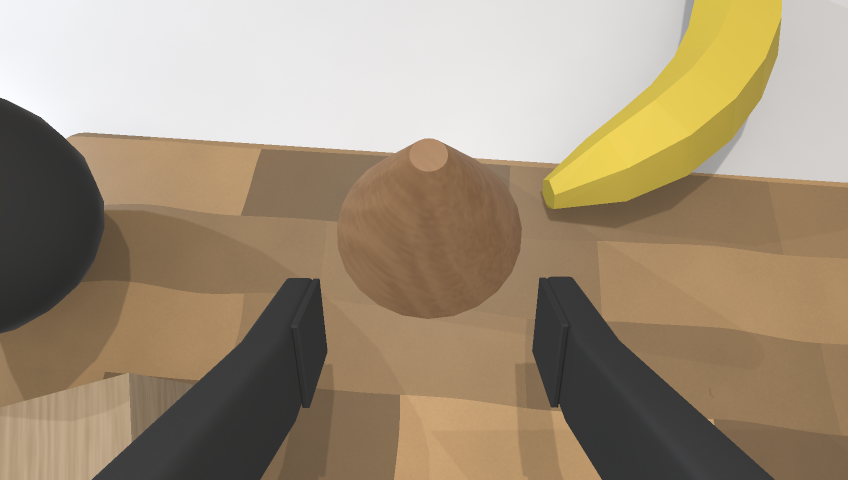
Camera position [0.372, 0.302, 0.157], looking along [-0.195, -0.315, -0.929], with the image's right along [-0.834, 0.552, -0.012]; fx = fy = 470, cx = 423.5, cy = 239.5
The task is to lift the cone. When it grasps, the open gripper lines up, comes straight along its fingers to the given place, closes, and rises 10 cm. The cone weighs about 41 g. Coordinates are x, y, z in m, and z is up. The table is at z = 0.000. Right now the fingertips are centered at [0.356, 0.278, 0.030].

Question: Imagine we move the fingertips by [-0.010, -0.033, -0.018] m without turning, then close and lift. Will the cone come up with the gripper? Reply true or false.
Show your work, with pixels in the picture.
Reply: Open fingertips: [312, 230] and [485, 229]
Their height above the table: 0.012 m
Way in: a finger hits the cone at [489, 236].
Answer: false
